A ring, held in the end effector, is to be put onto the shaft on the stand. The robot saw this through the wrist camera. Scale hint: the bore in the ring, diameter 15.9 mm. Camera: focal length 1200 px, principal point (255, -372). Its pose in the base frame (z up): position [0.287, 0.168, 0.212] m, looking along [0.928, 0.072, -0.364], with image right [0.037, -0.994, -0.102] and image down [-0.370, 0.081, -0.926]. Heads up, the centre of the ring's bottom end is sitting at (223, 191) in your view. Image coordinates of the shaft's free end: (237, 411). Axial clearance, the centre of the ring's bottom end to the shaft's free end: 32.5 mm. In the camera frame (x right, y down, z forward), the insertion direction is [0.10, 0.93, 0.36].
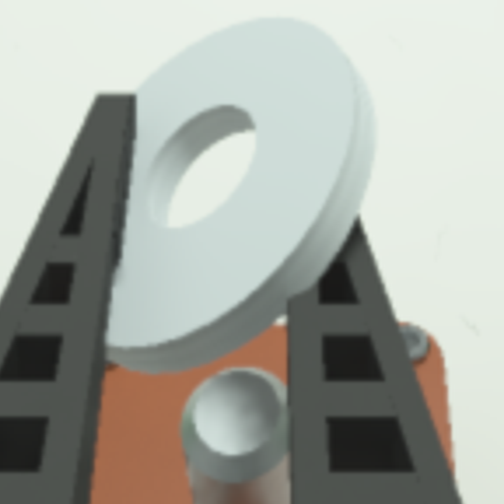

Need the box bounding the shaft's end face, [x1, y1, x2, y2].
[194, 370, 279, 454]
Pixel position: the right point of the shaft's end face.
(279, 401)
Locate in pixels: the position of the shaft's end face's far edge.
(231, 371)
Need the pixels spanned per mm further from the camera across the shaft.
7.7
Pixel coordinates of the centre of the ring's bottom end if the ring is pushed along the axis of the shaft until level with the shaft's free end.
(251, 382)
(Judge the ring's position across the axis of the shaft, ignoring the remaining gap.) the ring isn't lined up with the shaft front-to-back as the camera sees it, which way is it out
back, away from the camera
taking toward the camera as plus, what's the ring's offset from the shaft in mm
-3.4 mm
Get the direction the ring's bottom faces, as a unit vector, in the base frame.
[0.04, -0.45, -0.89]
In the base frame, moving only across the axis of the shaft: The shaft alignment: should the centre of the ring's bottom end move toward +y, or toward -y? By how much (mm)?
1.7 mm +y
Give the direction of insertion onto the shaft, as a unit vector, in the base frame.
[0.00, 0.00, -1.00]
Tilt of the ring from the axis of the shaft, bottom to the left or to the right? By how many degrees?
27.0° right
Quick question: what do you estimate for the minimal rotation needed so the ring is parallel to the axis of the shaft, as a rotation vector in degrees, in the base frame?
[27, 3, 0]
